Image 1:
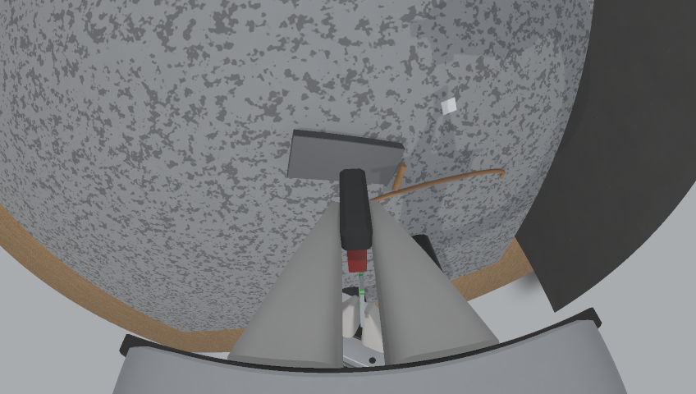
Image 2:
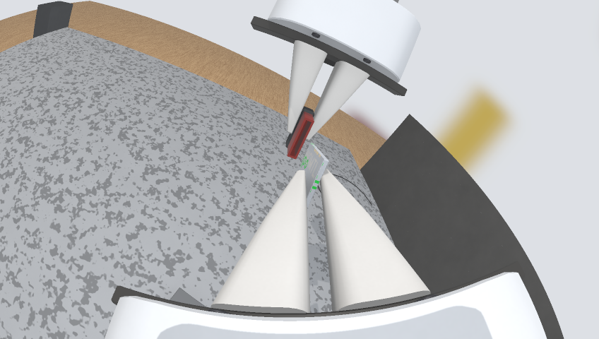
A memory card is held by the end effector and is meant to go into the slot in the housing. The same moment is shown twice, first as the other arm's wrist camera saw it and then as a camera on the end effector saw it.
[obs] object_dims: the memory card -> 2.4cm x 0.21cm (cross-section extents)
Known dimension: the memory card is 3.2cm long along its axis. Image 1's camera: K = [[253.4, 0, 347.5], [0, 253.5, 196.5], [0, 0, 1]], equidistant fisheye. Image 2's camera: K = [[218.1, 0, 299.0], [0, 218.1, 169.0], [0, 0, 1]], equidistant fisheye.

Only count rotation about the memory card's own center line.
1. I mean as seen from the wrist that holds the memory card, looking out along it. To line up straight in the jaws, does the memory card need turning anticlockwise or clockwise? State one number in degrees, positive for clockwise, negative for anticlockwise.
-26.7
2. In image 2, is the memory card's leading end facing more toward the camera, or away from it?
away
